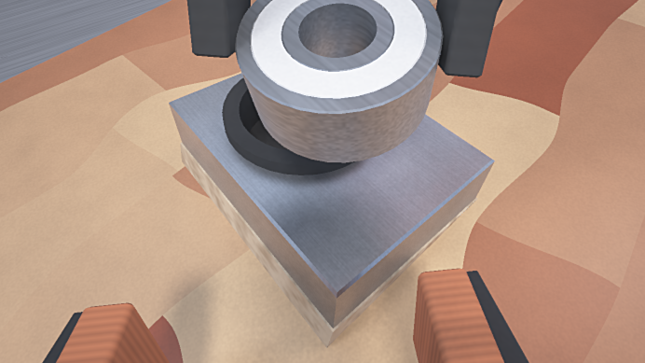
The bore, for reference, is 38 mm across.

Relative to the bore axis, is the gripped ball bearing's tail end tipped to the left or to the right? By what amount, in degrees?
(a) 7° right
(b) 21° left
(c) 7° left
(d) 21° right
c
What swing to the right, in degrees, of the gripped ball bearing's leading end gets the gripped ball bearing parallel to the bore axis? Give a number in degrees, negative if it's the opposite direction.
-7
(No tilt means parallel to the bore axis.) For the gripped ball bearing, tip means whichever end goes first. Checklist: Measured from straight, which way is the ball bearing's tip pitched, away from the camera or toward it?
The tip is pitched 12° away from the camera.
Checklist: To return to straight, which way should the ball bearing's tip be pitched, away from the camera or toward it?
The tip should be pitched 12° toward the camera.
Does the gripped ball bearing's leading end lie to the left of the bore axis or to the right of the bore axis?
Right
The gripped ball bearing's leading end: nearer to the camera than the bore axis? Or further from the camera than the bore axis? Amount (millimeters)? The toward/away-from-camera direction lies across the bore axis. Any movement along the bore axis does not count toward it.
22.1 mm nearer
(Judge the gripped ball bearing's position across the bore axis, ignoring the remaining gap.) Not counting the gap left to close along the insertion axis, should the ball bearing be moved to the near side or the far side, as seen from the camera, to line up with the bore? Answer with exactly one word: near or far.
far
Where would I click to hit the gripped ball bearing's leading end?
(342, 86)
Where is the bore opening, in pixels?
(303, 105)
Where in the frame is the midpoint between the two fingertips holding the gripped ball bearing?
(338, 55)
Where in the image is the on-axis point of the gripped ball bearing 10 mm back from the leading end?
(339, 52)
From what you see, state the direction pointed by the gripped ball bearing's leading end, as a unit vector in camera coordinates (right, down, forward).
[0.06, 0.53, 0.84]
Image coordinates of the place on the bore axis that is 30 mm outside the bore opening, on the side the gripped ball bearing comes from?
(302, 9)
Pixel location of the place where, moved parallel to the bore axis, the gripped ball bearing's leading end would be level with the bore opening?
(336, 161)
